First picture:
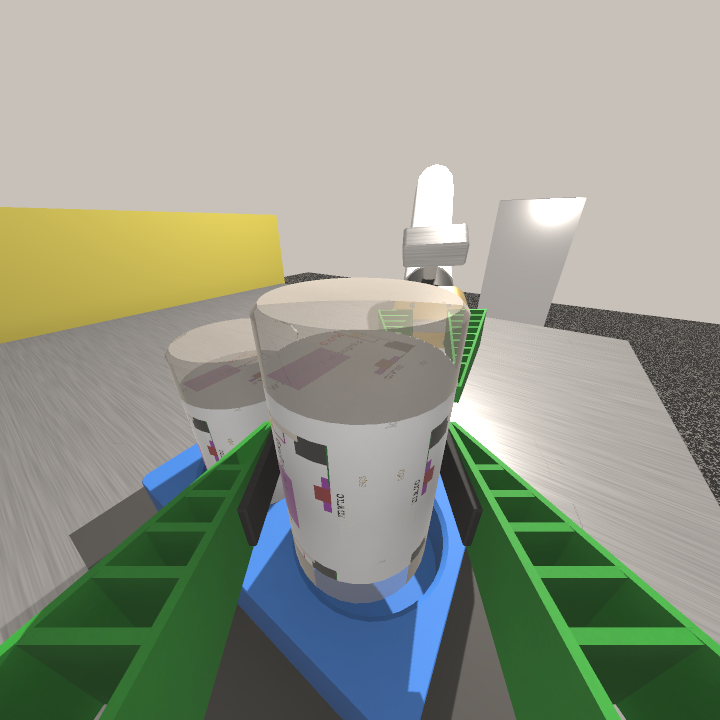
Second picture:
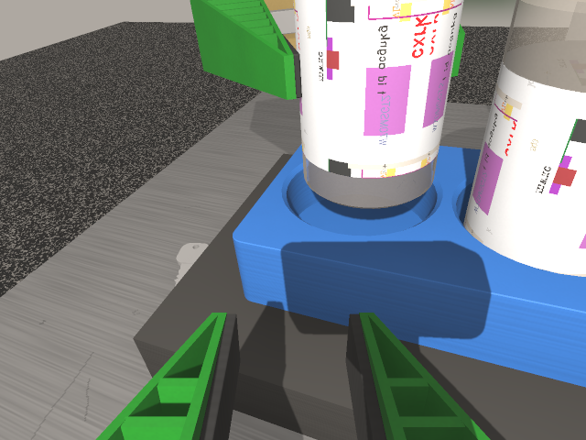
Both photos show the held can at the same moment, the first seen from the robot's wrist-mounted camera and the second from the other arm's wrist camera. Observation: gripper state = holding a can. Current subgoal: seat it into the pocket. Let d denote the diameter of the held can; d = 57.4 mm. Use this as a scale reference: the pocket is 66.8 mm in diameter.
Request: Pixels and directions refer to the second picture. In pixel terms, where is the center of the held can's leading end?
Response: [367, 174]
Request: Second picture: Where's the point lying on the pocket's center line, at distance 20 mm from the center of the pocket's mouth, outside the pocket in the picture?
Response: [361, 145]
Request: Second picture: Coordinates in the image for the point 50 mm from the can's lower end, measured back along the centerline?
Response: [372, 60]
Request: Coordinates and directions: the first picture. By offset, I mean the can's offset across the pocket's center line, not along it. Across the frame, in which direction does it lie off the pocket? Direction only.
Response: left
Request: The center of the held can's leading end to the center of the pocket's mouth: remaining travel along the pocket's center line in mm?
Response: 3 mm
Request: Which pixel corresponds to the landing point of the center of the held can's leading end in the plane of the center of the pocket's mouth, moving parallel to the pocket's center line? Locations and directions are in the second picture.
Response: [366, 180]
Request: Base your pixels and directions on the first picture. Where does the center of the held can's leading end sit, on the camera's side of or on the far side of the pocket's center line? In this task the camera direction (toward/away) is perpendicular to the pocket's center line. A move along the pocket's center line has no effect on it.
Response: camera's side
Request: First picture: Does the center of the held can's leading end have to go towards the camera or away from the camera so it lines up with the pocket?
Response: away
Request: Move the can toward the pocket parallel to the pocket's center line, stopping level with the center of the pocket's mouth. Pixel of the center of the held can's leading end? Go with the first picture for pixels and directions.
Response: [359, 528]
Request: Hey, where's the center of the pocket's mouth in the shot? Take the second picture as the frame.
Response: [359, 186]
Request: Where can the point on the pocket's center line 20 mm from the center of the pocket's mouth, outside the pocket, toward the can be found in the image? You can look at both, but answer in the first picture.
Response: [370, 492]
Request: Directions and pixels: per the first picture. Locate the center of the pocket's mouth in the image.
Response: [369, 520]
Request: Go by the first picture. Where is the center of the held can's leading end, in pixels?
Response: [359, 524]
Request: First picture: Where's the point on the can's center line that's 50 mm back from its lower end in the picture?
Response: [359, 441]
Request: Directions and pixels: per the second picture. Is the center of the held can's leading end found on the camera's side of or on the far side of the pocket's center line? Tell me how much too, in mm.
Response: far side, 5 mm
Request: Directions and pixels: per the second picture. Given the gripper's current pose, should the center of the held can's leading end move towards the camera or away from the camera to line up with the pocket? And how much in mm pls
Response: towards, 5 mm
